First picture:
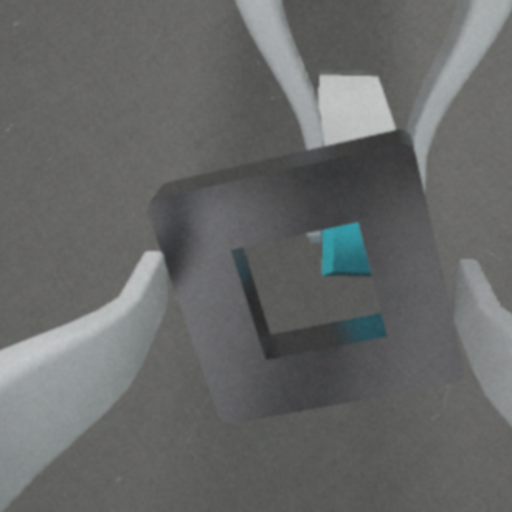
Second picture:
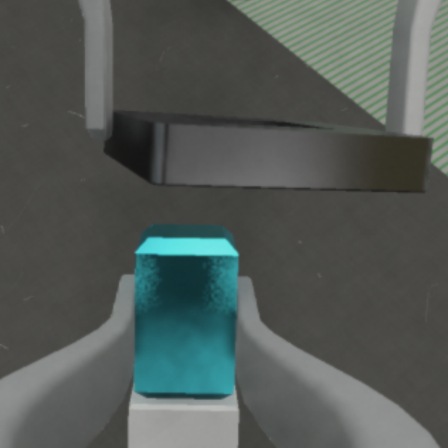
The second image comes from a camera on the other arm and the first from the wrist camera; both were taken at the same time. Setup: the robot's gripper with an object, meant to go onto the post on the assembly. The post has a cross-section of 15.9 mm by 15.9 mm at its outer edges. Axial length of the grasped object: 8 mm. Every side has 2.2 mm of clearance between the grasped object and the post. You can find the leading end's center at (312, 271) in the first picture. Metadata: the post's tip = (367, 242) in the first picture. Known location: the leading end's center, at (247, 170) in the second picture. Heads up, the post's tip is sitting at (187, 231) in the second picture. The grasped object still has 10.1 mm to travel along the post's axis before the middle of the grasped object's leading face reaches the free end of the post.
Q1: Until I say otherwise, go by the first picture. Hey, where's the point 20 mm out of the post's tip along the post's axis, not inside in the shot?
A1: (375, 296)
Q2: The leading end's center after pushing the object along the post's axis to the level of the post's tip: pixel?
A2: (313, 245)
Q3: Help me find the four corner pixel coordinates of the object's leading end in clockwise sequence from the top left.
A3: (156, 183), (409, 125), (460, 353), (229, 397)
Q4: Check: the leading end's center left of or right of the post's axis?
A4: left
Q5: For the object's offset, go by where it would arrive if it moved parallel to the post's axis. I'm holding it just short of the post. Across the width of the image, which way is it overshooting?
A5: To the left.
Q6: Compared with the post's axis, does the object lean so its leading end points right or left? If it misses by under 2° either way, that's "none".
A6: right
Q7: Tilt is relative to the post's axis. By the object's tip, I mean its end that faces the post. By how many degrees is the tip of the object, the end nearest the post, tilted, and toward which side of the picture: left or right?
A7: 3° to the right
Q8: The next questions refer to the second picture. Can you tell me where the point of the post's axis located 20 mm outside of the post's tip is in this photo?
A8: (189, 109)
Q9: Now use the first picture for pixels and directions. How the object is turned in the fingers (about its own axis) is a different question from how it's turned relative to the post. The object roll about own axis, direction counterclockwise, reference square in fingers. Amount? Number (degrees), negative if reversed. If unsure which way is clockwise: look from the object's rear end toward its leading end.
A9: 16
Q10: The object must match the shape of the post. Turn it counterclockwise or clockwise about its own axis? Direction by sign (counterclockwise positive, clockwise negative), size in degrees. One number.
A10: -16
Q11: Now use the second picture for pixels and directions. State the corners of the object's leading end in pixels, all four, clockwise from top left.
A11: (101, 152), (308, 161), (433, 193), (151, 185)
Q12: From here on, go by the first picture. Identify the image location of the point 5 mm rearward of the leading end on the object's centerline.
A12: (311, 285)
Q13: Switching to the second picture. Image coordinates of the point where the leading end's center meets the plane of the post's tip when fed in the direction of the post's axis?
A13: (245, 231)
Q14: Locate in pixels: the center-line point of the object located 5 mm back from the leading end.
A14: (249, 140)
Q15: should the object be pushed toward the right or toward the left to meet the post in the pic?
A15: toward the left
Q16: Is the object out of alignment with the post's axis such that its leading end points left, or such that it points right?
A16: left
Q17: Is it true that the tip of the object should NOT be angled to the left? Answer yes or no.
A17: yes
